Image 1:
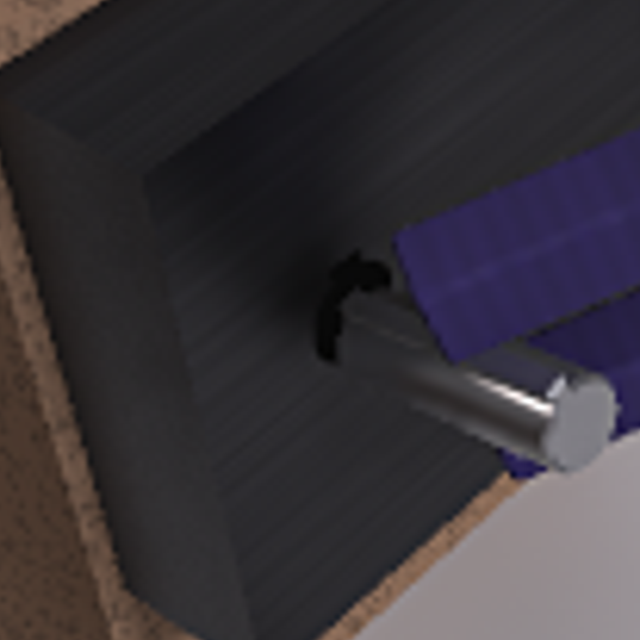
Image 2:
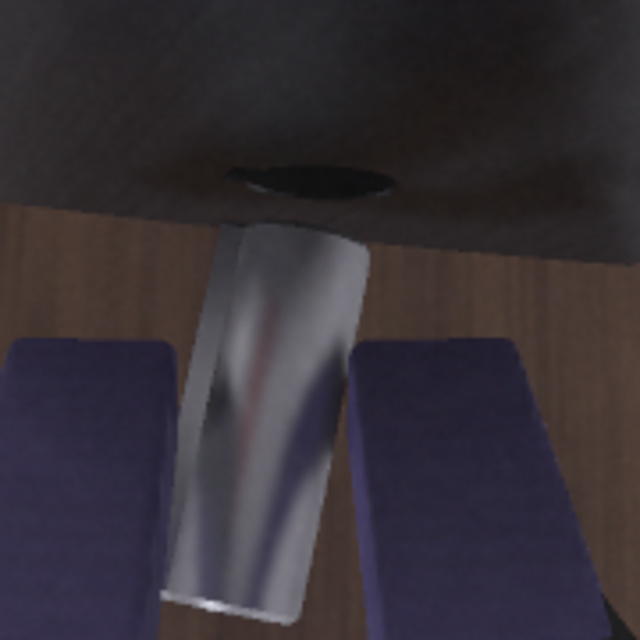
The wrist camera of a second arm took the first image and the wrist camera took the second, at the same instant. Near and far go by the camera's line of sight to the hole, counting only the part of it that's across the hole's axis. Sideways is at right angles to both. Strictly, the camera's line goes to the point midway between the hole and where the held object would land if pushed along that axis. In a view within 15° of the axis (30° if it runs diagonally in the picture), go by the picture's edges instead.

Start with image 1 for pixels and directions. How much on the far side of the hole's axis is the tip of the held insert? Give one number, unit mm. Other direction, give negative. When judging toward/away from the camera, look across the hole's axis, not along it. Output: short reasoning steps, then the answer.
Image 1: tip at (371, 334), hole at (355, 312)
Image 2: tip at (307, 237), hole at (321, 183)
Let g be the gap along the axis, d the offset away from image 1's camera, and s the offset downward in image 1
s ≈ 0.9 mm
In image 1 it looks 2.2 mm out along the axis: 0.82 g + 0.57 d = 2.2
In image 2 it looks -0.8 mm across the axis (right is positive): 0.97 d + 0.25 s = -0.8
Solving: g = 3.4 mm, d = -1.1 mm
=> -1.1
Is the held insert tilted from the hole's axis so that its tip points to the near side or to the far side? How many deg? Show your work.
If it were straight, the held insert would be seen about 56° from end-on
It's seen about 48° from end-on
Its rear end leans 56 - 48 = 8° to the near side, so its tip points to the far side
=> 8° to the far side
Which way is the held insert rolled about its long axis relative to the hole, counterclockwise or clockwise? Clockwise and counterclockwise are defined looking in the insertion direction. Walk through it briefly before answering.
Across its tip, its midline runs from (345, 368) to (397, 301)
Matched to the hole, that would run from (341, 359) to (401, 310)
So it's rolled about 17° counterclockwise
=> counterclockwise
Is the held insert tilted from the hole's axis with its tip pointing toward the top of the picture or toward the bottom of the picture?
down
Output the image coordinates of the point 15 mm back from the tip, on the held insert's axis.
(494, 387)
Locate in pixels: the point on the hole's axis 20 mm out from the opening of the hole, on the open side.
(524, 409)
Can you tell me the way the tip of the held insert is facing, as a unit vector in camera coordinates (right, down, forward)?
[-0.78, -0.27, 0.57]
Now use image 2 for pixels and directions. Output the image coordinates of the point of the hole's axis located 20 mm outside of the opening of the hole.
(309, 485)
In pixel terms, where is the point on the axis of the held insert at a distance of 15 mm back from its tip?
(262, 456)
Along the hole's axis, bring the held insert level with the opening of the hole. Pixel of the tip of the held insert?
(309, 187)
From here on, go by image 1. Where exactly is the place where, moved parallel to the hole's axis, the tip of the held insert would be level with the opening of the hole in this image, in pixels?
(343, 318)
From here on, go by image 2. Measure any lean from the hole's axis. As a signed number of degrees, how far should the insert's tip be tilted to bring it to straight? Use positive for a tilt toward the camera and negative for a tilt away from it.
+3°
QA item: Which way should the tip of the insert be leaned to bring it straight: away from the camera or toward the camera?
The tip should be leaned 3° toward the camera.
